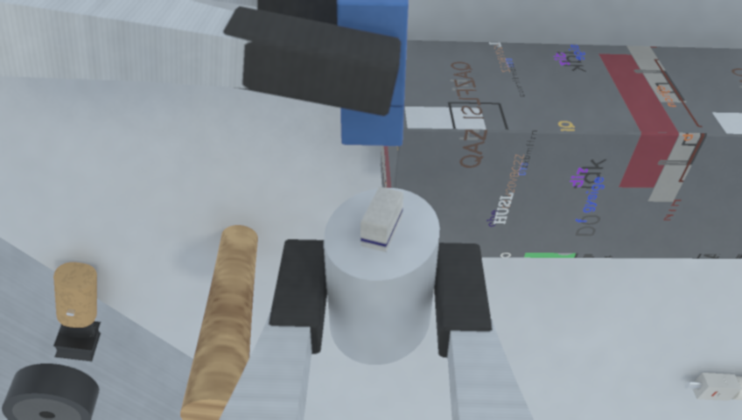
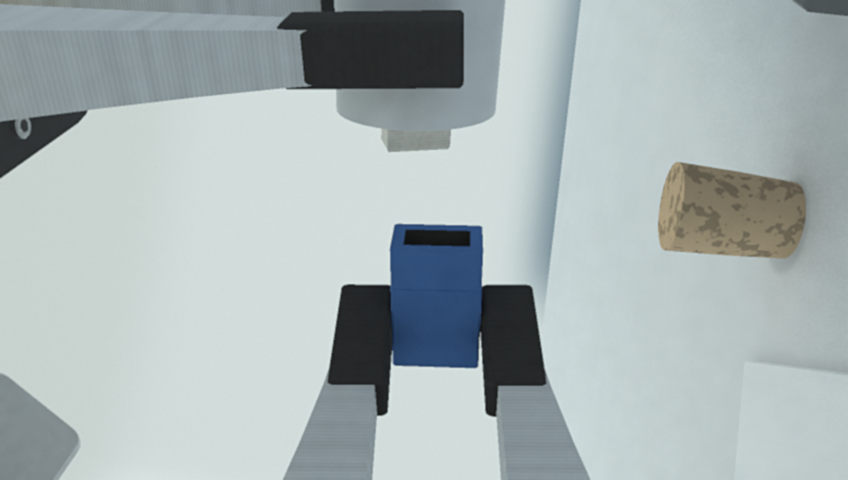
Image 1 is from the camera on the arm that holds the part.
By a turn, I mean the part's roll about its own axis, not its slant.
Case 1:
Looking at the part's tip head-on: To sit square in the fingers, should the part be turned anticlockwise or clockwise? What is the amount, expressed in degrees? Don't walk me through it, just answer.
Anticlockwise, 17°
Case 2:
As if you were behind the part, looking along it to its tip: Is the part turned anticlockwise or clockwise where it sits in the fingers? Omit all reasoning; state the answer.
Anticlockwise
